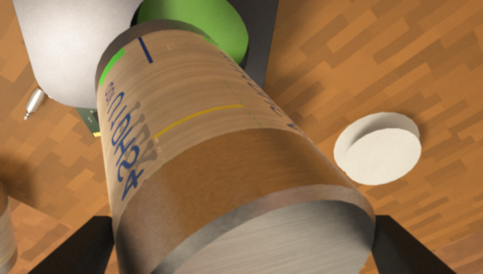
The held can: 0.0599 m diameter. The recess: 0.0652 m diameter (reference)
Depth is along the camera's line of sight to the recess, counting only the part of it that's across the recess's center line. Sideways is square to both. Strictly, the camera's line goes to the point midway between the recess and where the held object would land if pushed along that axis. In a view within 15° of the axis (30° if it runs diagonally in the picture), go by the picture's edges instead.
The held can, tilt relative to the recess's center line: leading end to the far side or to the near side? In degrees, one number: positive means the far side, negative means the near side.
+10
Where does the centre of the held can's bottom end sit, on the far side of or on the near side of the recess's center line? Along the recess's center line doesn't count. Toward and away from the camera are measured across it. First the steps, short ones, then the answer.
Leading end at (165, 84), recess at (189, 48)
Gap along the axis ≈ 36.3 mm
Pushed straight in, it lands at (176, 51)
Its miss has a component of 7.4 px to the far side
Scale that way ≈ 1.69 px/mm
Offset = 7.4 / 1.69 = 4.4 mm
So: Far side
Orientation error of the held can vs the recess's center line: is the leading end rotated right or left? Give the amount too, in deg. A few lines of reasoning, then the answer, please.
Leading end at (165, 84)
50 mm back along its center line: (195, 145)
If it were straight, that would be at (140, 155)
The difference has a component of 49.5 px right
At about 2.93 px/mm, that's 49.5 / 2.93 = 16.9 mm
Its tail end leans asin(16.9 / 50) = 20° that way, so its leading end points left
So: Left, 20 degrees
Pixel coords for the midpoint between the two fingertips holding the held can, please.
(241, 225)
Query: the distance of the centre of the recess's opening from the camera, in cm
19.0 cm
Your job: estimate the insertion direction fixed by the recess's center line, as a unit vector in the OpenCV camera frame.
[-0.01, -0.62, 0.78]
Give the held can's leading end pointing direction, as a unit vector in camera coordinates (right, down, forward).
[-0.39, -0.55, 0.74]
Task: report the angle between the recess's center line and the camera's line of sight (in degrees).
24 degrees
